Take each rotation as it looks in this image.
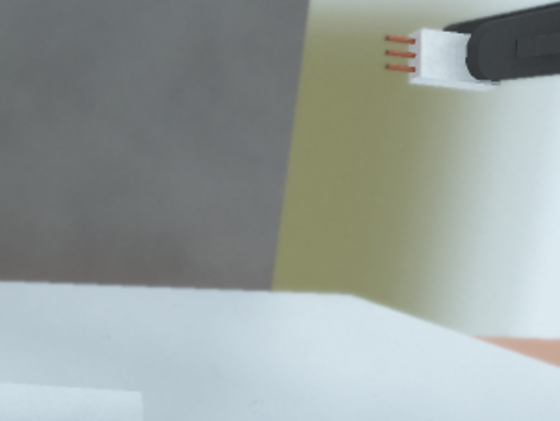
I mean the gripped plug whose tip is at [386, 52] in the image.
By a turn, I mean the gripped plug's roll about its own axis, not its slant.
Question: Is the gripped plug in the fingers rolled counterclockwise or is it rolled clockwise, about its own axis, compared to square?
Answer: Counterclockwise
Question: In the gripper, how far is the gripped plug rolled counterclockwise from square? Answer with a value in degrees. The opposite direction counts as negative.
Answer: 17
